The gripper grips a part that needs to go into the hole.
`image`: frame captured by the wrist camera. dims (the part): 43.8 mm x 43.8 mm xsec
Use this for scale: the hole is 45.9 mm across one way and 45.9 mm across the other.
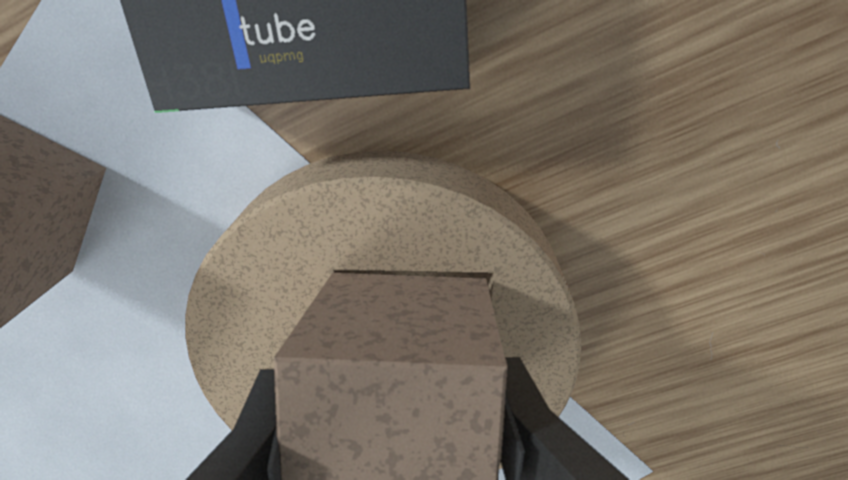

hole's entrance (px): [413, 336]
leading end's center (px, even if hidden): [407, 345]
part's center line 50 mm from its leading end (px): [390, 453]
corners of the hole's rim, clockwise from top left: [333, 269], [493, 272], [485, 395], [343, 391]
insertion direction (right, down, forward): [0.03, -0.45, 0.89]
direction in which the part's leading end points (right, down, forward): [0.03, -0.24, 0.97]
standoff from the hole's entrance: 5 mm
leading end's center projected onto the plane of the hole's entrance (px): [408, 335]
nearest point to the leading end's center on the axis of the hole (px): [412, 346]
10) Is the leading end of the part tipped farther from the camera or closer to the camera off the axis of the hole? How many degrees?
farther, 13°
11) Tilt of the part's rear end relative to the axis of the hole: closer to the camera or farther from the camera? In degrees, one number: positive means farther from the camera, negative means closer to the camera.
-13
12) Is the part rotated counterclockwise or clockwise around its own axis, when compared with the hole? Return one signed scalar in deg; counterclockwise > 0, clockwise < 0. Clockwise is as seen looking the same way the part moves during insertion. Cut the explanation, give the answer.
-1
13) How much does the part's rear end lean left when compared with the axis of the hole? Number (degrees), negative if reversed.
1
